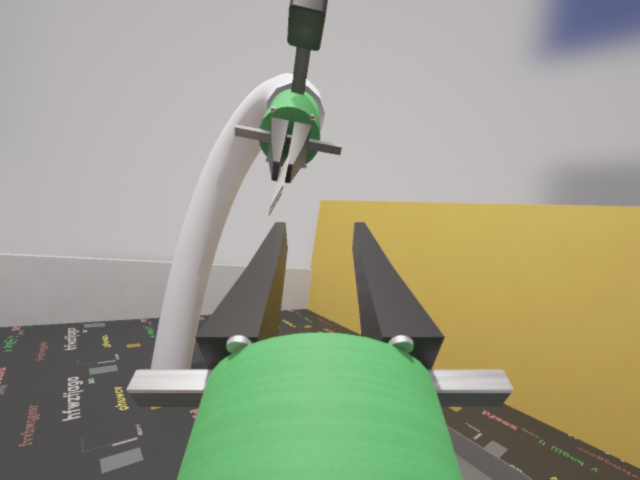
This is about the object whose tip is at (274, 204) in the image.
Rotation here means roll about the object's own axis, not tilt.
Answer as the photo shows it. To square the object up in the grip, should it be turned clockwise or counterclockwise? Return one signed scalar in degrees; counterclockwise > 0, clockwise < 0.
20

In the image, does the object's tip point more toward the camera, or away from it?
Toward

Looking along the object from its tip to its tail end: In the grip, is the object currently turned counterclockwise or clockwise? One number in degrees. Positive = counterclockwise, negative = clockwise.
-20
